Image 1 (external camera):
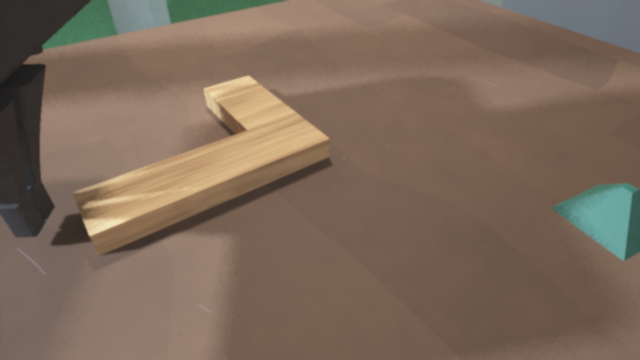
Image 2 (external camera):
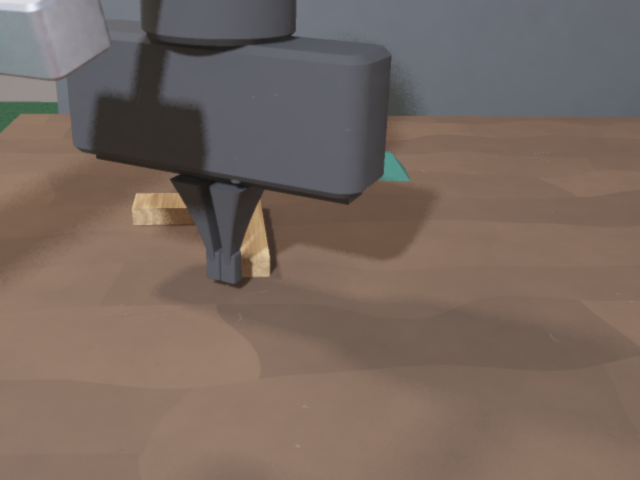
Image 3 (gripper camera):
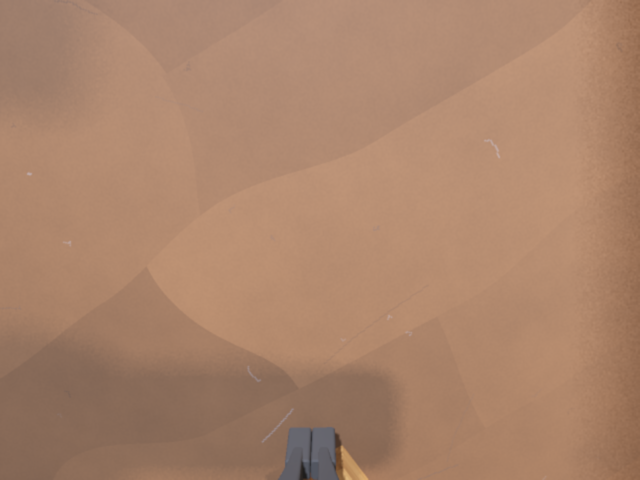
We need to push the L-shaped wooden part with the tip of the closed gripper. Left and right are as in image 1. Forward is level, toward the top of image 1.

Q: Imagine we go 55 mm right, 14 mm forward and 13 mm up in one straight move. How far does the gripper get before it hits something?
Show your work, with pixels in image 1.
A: Path of the gripper's tip: (36, 221) to (188, 173)
Height above the table: 6 mm to 19 mm
After 9 mm, a finger hits the L-shaped wooden part at (75, 196).
Answer: About 9 mm
